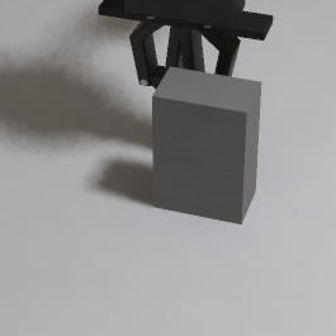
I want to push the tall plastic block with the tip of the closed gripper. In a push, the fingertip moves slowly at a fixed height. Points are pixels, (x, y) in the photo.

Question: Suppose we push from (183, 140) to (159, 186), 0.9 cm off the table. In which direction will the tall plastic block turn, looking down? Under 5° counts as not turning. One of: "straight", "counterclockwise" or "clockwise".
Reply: counterclockwise
